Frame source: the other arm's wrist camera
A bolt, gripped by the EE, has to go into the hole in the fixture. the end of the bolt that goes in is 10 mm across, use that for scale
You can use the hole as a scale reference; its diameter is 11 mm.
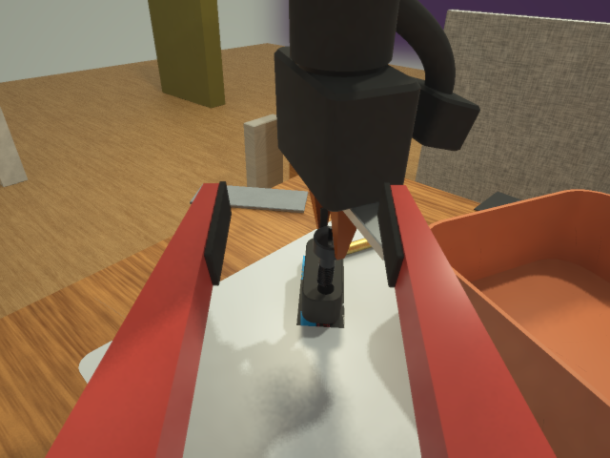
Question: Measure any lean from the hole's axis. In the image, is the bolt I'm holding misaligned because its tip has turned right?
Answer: No

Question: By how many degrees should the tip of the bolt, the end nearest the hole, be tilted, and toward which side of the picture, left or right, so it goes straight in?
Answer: 2° to the right

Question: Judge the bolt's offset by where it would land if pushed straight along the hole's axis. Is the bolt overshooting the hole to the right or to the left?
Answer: left

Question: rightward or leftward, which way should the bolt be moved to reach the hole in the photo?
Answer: rightward

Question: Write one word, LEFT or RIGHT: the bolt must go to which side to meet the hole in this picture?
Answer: RIGHT

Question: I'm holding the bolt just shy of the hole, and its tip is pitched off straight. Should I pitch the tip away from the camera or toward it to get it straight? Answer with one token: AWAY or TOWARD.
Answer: TOWARD
